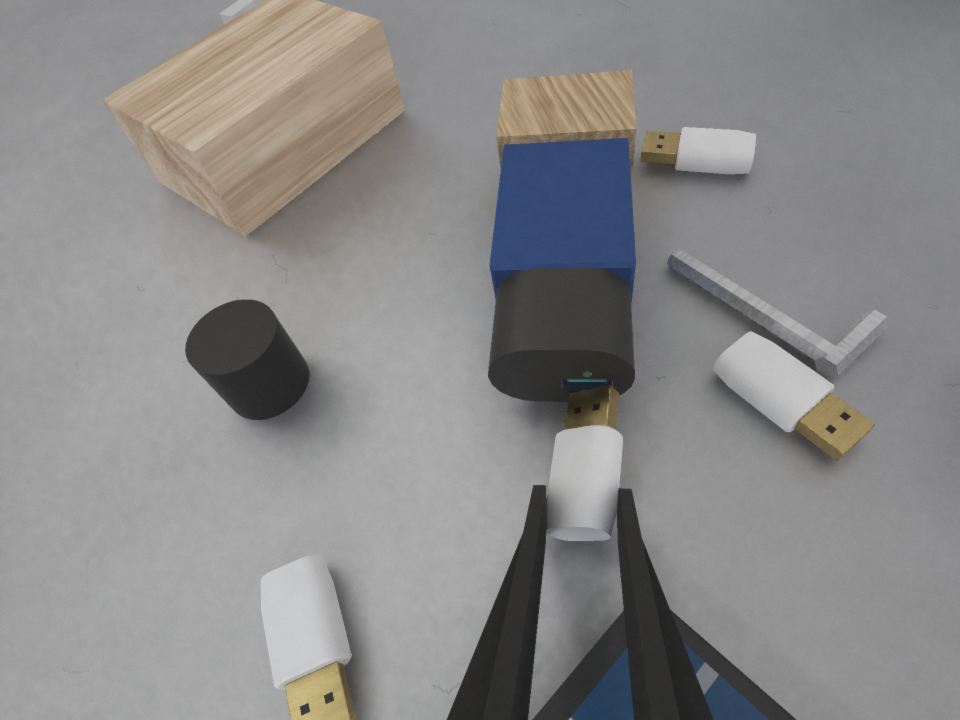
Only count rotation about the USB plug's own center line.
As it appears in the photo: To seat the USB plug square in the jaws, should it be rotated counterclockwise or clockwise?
Clockwise
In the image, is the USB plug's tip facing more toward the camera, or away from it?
Away
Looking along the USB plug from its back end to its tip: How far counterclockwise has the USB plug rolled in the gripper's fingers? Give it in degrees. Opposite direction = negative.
+31.9
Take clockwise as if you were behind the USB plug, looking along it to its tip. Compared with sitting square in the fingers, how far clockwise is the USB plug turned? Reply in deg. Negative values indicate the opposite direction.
-31.9
